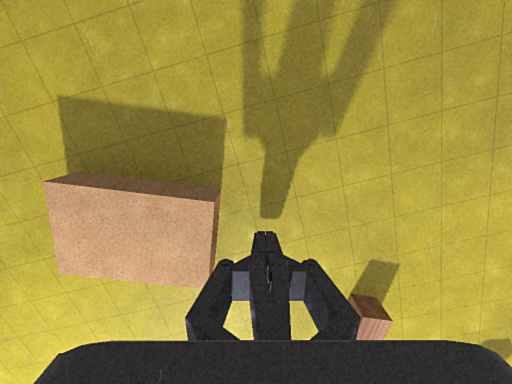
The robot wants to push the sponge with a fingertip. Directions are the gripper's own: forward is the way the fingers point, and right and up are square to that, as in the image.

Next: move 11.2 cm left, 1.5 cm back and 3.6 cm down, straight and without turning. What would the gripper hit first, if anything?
The sponge
